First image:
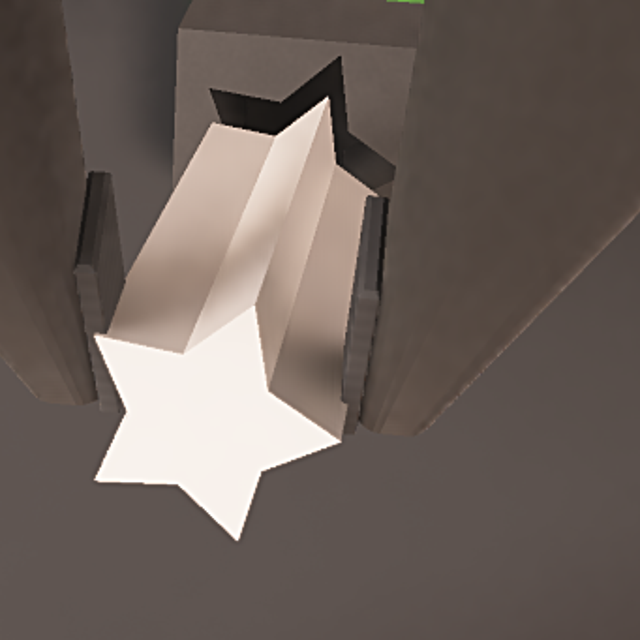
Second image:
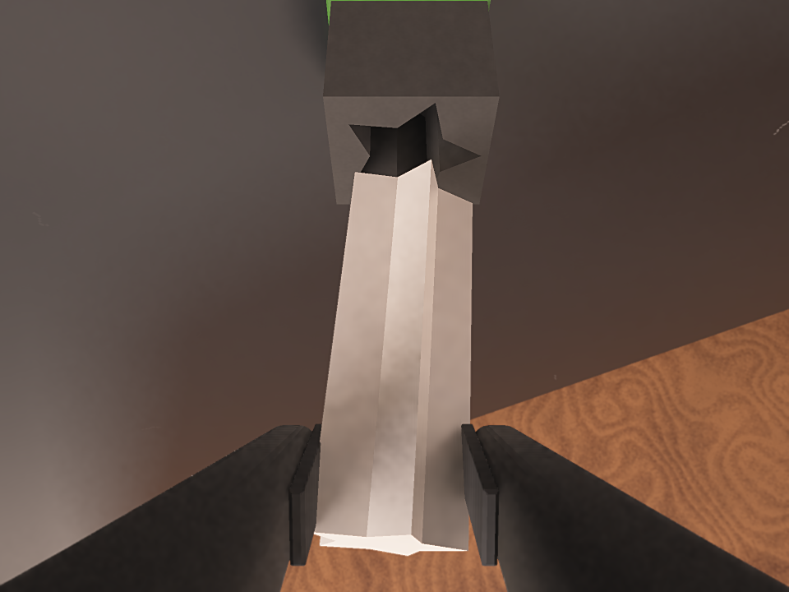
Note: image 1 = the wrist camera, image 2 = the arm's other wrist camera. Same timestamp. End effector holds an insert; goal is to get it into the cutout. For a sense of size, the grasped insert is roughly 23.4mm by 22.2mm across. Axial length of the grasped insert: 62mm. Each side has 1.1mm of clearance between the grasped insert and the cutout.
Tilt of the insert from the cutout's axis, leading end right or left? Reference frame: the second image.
Right

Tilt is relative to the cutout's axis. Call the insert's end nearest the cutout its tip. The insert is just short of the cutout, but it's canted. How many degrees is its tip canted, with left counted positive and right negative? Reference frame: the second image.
-4°

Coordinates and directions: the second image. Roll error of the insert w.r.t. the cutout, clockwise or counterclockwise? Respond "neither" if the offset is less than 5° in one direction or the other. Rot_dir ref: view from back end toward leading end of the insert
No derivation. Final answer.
neither

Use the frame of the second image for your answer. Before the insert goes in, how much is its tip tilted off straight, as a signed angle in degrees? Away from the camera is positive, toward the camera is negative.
-2°

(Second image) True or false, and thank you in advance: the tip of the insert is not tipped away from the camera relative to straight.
True
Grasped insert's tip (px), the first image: [288, 191]
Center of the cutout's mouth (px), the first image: [295, 164]
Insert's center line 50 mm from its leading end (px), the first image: [224, 366]
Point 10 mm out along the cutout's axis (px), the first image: [291, 188]
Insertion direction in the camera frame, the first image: [0.08, -0.59, 0.80]
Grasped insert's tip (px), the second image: [408, 199]
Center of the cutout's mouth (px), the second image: [409, 156]
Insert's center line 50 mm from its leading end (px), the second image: [389, 460]
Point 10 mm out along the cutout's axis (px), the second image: [410, 194]
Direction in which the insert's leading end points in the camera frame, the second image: [0.07, -0.87, 0.48]
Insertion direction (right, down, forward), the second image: [0.00, -0.86, 0.51]
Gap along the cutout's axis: 11.3 mm
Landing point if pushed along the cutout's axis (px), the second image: [407, 155]
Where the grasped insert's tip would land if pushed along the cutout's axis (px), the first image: [292, 164]

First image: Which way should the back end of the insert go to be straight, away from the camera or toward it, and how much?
Toward the camera, 2 degrees.
